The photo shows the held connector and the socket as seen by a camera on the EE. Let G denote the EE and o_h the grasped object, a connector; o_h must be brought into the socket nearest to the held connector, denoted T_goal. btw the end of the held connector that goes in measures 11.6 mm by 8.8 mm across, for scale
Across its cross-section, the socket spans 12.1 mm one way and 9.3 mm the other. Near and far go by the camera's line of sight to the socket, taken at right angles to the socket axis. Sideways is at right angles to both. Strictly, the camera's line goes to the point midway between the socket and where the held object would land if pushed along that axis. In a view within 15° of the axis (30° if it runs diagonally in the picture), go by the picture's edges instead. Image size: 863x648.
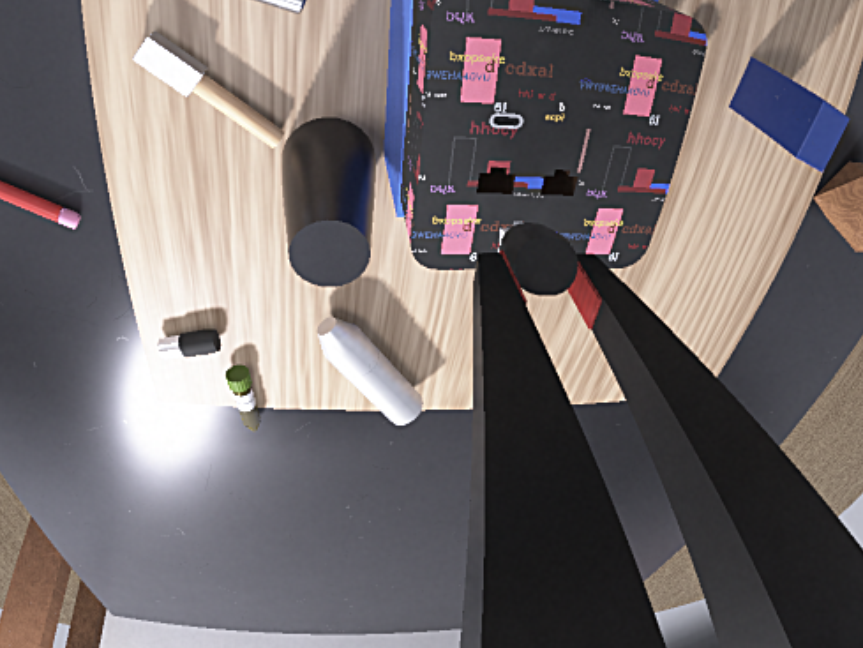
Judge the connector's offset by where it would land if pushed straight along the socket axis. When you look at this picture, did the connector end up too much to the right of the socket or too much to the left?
left
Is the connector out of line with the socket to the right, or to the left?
left
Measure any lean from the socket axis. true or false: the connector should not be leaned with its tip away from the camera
true
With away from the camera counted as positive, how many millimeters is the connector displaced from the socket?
2 mm
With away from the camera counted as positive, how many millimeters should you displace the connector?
-2 mm
